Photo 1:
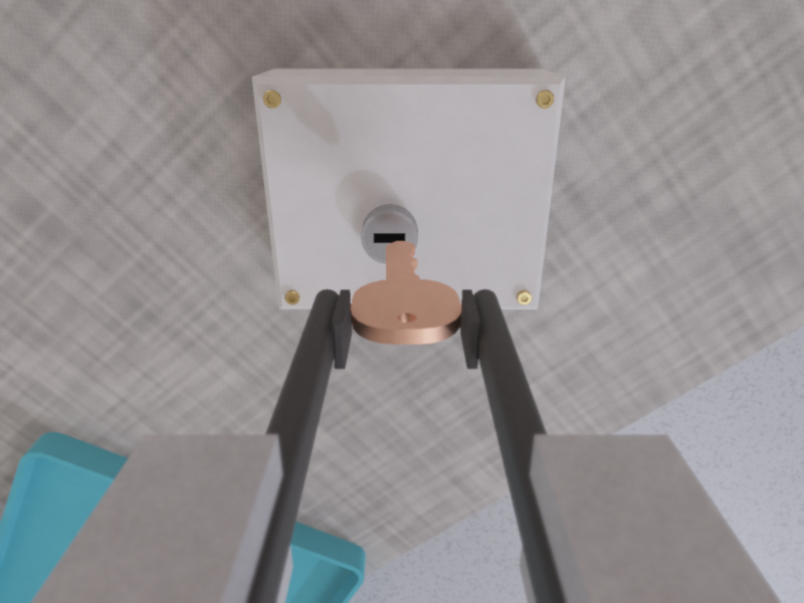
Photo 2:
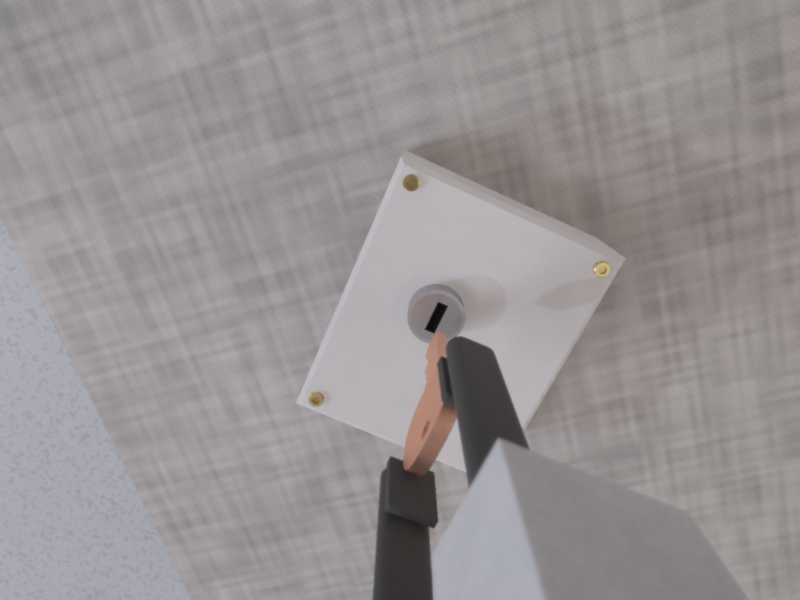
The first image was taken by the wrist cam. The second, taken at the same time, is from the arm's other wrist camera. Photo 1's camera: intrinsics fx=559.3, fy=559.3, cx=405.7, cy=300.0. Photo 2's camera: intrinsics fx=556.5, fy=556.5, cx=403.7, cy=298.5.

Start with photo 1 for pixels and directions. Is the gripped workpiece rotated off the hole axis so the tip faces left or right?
left

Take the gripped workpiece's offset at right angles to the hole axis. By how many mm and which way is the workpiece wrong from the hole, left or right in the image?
3.6 mm right

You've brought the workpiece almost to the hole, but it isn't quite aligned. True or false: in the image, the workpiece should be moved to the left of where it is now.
True

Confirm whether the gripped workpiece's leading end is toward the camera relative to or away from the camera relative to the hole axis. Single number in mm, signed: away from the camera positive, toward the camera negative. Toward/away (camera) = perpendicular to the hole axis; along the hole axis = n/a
-1.5

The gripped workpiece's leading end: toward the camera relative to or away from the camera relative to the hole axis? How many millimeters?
1.5 mm toward

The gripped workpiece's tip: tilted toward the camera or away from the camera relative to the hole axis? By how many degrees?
0°
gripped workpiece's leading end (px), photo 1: [401, 245]
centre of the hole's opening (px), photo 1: [389, 238]
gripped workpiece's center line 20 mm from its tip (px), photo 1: [403, 275]
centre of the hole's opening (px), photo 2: [436, 317]
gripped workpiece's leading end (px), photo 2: [435, 342]
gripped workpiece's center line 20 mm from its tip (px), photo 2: [434, 375]
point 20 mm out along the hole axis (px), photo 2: [437, 344]
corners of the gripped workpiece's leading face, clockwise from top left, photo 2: [433, 336], [441, 340], [437, 347], [429, 344]
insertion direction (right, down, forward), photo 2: [0.04, -0.31, 0.95]
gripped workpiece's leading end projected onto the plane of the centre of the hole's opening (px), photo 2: [434, 330]
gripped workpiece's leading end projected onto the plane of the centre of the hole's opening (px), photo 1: [401, 234]
